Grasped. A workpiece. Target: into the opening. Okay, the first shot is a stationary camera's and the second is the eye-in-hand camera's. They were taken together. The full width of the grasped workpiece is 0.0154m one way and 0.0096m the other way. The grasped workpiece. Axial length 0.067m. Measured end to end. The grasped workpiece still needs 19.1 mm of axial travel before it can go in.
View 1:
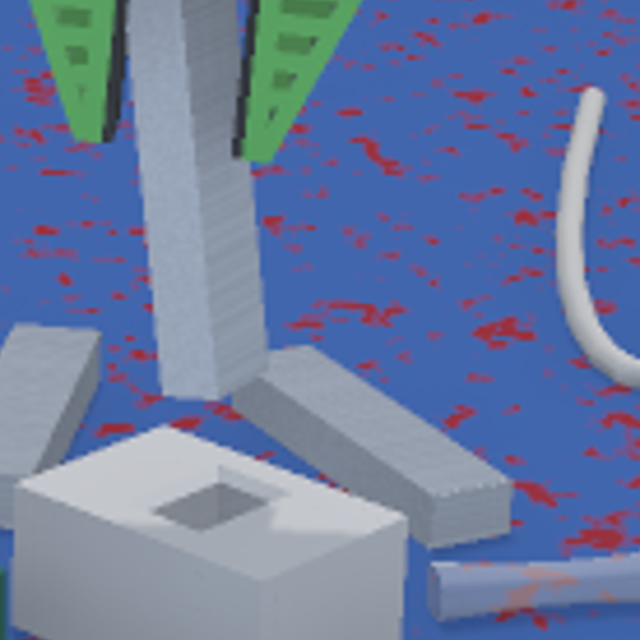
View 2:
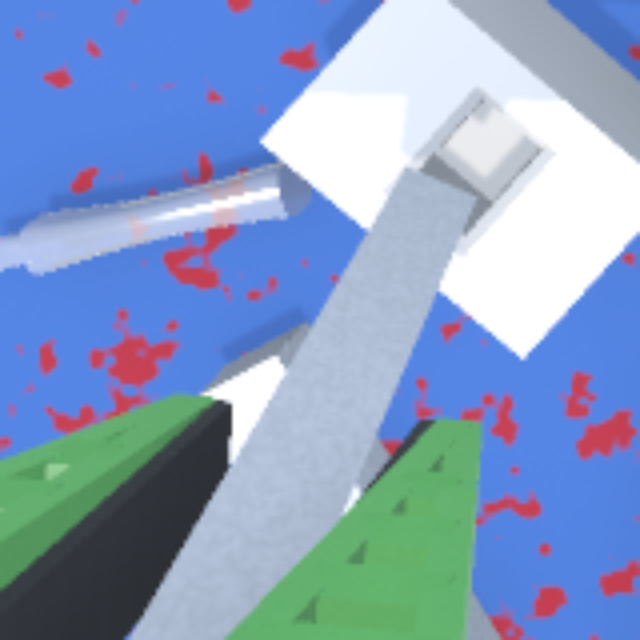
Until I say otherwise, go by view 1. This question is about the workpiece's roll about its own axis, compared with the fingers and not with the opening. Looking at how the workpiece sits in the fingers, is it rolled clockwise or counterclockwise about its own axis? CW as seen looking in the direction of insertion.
clockwise
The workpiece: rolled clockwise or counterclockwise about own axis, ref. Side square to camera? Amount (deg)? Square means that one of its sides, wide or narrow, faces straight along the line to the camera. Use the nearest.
clockwise, 32 deg
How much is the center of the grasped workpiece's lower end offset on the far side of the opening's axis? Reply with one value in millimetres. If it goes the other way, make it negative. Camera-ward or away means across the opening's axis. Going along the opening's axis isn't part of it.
-0.5
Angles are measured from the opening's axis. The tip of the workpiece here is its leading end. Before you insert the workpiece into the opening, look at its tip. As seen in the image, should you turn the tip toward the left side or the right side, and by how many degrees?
The left side, 7 degrees
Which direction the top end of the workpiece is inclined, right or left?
It is inclined to the left.
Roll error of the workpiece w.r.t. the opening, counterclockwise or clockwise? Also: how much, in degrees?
counterclockwise, 12 deg
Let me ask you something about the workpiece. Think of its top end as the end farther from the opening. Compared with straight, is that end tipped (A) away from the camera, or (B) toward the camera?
A
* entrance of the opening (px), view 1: (210, 497)
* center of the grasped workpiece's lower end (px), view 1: (216, 383)
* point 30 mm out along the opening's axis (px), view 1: (217, 314)
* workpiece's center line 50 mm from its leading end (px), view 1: (185, 61)
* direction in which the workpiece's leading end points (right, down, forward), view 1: [0.07, 0.96, 0.26]
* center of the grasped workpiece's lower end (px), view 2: (413, 232)
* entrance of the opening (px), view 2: (469, 172)
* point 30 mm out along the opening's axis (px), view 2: (375, 281)
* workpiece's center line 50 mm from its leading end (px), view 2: (235, 582)
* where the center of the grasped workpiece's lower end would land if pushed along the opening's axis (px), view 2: (467, 169)
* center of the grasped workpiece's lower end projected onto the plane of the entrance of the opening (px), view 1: (211, 499)
